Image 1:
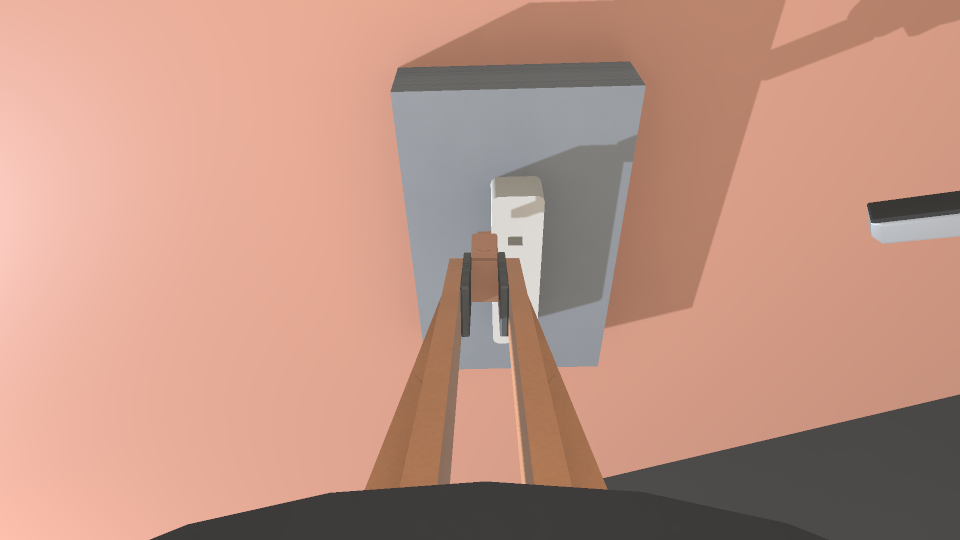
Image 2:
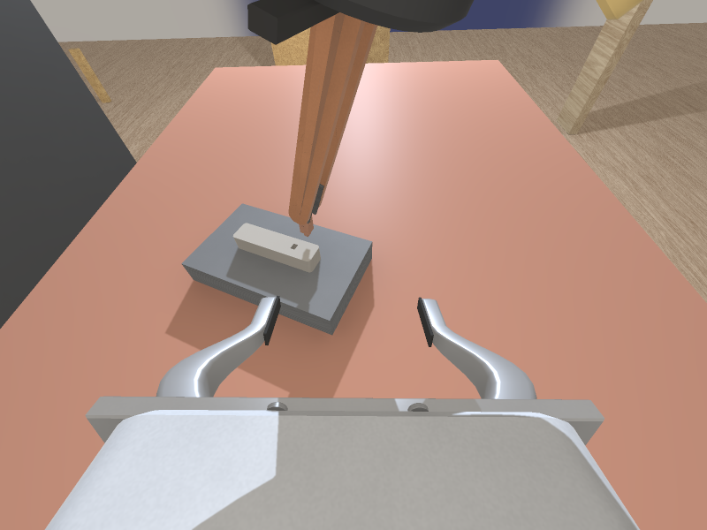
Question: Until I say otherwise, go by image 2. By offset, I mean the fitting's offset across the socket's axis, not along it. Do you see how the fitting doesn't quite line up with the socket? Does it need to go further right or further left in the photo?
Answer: It needs to go further left.

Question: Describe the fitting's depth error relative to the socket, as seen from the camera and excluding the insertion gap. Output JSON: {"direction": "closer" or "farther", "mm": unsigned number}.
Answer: {"direction": "farther", "mm": 4}

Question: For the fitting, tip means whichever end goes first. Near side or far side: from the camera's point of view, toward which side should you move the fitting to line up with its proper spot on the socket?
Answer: Near side
